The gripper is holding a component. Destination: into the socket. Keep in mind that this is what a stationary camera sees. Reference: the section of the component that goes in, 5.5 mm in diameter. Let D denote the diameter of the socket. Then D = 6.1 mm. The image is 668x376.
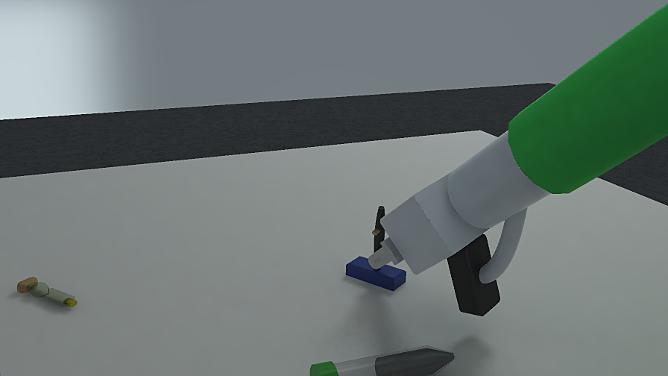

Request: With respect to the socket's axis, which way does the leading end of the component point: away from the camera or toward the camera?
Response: Away
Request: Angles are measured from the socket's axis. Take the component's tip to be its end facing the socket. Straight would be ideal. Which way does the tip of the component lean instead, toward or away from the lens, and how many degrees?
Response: Away from the lens, 18°
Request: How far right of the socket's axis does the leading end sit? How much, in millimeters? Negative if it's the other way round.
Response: -0.2
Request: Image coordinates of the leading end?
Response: (377, 267)
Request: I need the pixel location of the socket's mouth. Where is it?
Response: (377, 268)
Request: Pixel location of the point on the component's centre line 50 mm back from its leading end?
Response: (380, 227)
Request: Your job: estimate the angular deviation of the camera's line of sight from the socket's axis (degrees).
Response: 64 deg
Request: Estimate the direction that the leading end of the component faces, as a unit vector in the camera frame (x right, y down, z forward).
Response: [-0.01, 0.79, 0.61]
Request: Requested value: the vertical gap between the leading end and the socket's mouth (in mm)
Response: 0.9 mm
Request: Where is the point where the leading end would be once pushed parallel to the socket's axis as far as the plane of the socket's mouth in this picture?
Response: (377, 268)
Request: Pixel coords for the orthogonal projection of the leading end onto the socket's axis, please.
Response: (377, 267)
